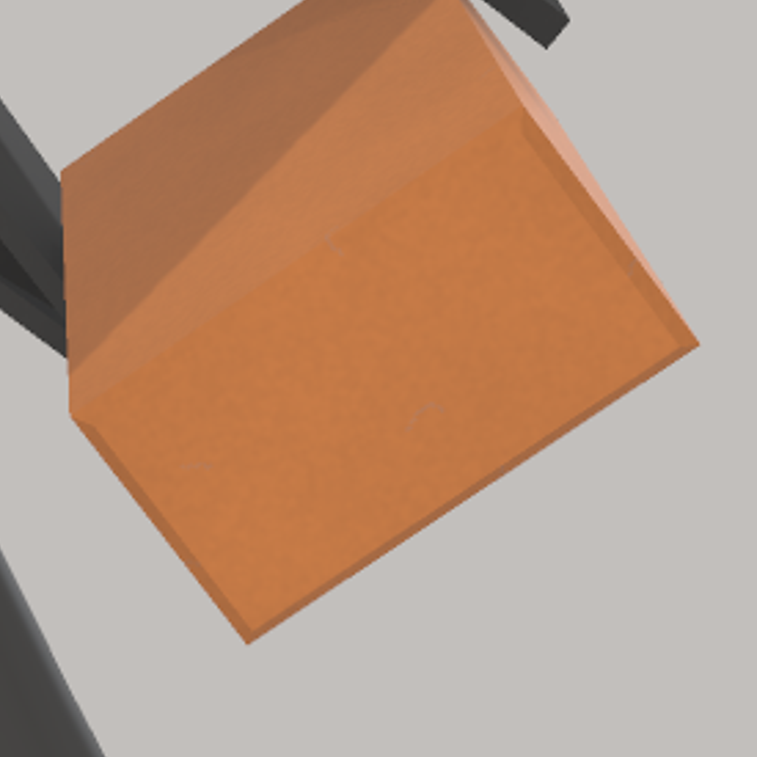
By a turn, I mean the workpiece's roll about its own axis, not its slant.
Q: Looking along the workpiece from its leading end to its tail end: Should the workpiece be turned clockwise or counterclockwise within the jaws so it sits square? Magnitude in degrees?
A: Counterclockwise, 14 deg
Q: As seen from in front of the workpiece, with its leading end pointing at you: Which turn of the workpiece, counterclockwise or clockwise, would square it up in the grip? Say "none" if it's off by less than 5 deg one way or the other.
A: Counterclockwise
